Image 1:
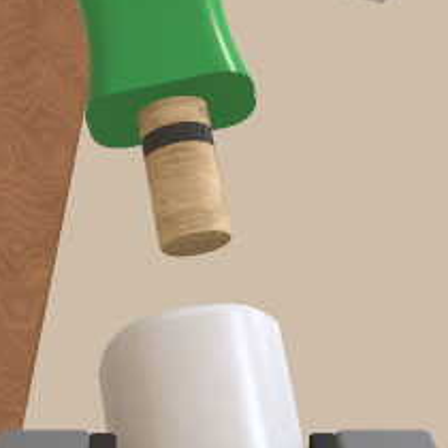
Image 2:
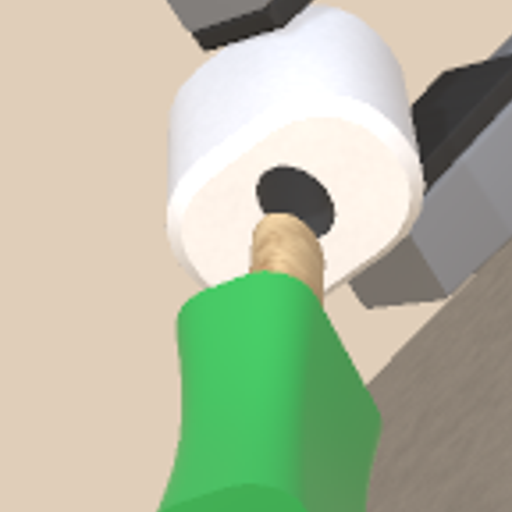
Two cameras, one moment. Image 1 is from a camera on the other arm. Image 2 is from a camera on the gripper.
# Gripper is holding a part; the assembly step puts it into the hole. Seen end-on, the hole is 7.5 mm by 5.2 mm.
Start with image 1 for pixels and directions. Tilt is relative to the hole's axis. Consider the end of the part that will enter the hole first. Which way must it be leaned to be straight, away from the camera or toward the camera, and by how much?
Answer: Away from the camera, 5.0°
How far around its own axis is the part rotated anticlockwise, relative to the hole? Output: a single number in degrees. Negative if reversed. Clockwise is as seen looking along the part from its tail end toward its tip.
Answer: -14.1
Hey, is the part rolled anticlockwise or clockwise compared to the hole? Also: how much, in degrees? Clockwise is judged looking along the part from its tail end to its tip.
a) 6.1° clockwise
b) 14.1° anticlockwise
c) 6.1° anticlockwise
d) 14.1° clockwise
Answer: d
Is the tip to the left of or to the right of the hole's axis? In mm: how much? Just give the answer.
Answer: 2 mm right
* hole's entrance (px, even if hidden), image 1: (194, 337)
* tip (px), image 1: (196, 244)
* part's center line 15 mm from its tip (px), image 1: (172, 115)
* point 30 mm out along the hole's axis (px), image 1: (145, 63)
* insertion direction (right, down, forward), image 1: [0.16, 0.93, -0.34]
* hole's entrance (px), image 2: (295, 203)
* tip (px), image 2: (288, 249)
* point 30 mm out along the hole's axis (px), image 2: (315, 433)
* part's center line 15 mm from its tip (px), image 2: (281, 373)
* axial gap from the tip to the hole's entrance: 9 mm
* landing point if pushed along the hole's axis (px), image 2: (283, 186)
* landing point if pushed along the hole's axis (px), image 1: (213, 334)
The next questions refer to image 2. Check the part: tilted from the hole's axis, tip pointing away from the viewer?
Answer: no
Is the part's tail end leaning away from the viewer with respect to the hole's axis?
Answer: yes
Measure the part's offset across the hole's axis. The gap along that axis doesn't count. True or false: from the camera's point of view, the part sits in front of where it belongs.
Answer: True
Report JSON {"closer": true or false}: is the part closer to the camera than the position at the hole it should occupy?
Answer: {"closer": true}
